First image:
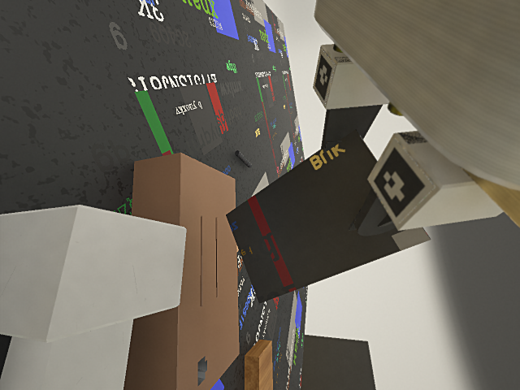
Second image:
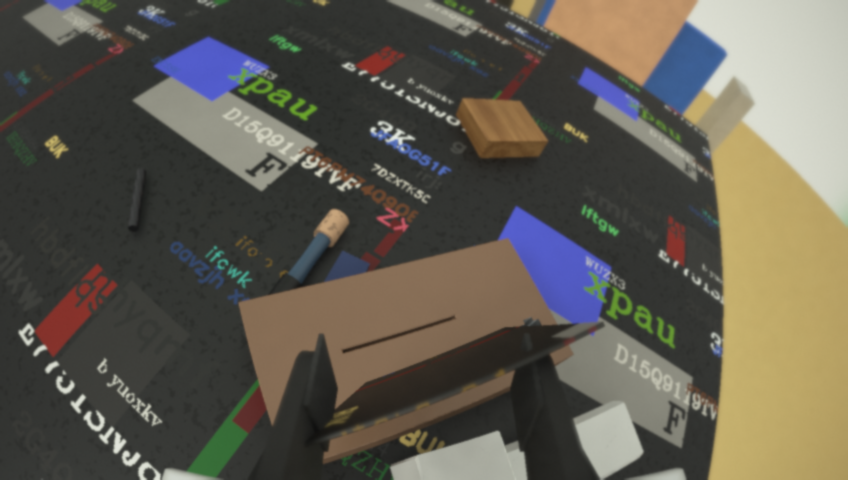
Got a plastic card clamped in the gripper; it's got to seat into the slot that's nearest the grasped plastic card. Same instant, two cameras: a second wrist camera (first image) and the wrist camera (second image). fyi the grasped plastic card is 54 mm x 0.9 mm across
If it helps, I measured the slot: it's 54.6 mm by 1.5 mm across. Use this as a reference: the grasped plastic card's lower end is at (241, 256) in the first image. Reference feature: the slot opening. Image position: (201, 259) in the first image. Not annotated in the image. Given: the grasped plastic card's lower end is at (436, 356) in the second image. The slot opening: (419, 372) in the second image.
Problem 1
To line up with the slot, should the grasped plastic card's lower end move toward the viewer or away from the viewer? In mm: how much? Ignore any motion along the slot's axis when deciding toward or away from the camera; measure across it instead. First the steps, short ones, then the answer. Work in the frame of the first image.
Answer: The first image: tip at (241, 256), slot at (201, 259)
The second image: tip at (436, 356), slot at (419, 372)
Let g be the gap along the axis, d the offset away from the first image's camera, and s the offset downward in the first image
s ≈ -1.9 mm
In the first image it looks 22.4 mm out along the axis: 0.83 g + 0.56 d = 22.4
In the second image it looks 0.9 mm across the axis (right is positive): -0.84 d + 0.55 s = 0.9
Solving: g = 28.6 mm, d = -2.3 mm
Final answer: 2.3 mm away
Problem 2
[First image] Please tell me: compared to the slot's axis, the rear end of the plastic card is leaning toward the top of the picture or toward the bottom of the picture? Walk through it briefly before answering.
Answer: Tip at (241, 256)
50 mm back along its center line: (313, 217)
If it were straight, that would be at (330, 255)
The difference has a component of 35.9 px toward the top of the picture
At about 2.05 px/mm, that's 35.9 / 2.05 = 17.5 mm
Its rear end leans asin(17.5 / 50) = 20° that way, so its tip points toward the bottom of the picture
Final answer: Up
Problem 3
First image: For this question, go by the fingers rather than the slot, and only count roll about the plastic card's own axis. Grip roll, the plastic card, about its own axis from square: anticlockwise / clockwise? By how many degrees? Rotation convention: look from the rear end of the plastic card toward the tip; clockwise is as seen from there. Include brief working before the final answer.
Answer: Across its tip, its midline runs from (226, 216) to (258, 300)
Square in the fingers, that would run from (237, 219) to (246, 303)
So it's rolled about 22° anticlockwise
Final answer: 22° anticlockwise
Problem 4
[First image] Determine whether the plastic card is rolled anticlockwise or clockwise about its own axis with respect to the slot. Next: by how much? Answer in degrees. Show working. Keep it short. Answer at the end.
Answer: Across its tip, its midline runs from (226, 216) to (258, 300)
Matched to the slot, that would run from (226, 216) to (258, 301)
So it's rolled about 1° anticlockwise
Final answer: 1° anticlockwise
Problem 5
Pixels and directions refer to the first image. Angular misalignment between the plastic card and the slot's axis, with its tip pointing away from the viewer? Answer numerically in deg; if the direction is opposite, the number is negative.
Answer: 19
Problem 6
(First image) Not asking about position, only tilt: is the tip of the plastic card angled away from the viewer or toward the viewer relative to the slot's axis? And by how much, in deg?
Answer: 19° away
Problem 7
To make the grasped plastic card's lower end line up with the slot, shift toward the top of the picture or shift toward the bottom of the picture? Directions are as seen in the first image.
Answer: Down
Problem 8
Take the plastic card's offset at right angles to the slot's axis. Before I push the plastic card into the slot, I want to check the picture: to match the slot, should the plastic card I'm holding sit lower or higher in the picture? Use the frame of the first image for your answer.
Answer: lower
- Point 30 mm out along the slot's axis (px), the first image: (245, 259)
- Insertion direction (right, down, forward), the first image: [-0.94, 0.10, 0.32]
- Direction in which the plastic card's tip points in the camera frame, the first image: [-0.73, 0.50, 0.46]
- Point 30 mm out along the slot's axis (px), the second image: (440, 348)
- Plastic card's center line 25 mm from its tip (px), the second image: (438, 362)
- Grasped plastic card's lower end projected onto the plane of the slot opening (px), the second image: (416, 378)
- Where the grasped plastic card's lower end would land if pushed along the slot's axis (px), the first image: (199, 256)
